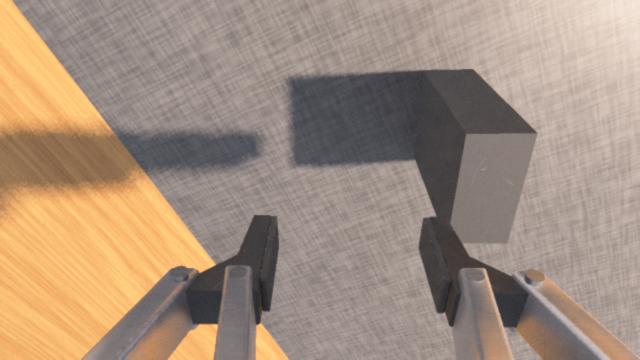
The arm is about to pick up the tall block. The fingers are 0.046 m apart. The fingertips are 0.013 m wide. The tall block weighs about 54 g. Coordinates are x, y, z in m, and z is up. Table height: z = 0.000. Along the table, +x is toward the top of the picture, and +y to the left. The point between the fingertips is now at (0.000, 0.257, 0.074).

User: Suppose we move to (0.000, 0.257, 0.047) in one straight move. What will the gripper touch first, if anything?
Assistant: The tall block

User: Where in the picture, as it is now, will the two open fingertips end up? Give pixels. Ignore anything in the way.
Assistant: (285, 187) and (406, 188)

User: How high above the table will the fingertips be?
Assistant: 0.047 m

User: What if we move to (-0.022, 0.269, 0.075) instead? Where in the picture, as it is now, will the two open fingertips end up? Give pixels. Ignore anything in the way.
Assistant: (247, 283) and (378, 284)

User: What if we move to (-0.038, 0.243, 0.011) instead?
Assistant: (323, 212) and (416, 213)
